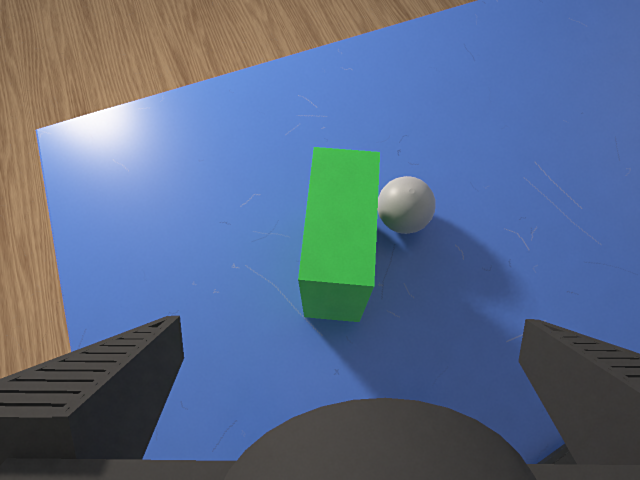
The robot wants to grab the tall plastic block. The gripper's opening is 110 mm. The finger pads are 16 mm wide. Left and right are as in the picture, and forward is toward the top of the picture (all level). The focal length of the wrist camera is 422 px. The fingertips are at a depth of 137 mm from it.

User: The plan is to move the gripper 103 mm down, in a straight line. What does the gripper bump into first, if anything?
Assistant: The table
